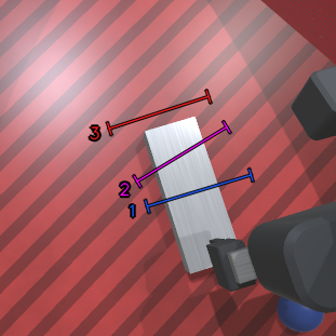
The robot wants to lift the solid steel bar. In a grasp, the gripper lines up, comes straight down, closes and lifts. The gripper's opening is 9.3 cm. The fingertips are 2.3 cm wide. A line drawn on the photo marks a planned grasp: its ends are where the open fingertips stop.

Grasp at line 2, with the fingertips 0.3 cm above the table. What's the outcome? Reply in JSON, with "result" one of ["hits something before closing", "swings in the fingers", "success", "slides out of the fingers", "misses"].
{"result": "swings in the fingers"}
